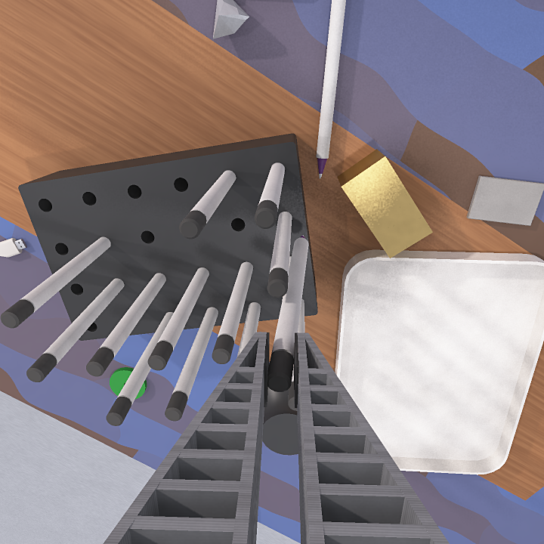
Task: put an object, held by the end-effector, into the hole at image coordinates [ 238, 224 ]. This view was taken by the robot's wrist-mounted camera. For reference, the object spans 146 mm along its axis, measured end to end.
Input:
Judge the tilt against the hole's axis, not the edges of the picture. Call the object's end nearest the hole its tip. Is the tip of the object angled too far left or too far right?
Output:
Too far right
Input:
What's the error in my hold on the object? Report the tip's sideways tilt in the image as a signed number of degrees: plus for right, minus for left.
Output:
3°
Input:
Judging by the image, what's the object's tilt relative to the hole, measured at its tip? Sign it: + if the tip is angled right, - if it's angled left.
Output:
3°
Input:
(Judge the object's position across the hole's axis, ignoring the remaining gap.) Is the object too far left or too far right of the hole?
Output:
right
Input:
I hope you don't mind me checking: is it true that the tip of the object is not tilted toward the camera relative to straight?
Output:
No
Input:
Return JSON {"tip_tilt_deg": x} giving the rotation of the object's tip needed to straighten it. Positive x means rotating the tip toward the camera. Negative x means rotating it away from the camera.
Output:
{"tip_tilt_deg": -3}
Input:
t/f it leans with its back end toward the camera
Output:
false
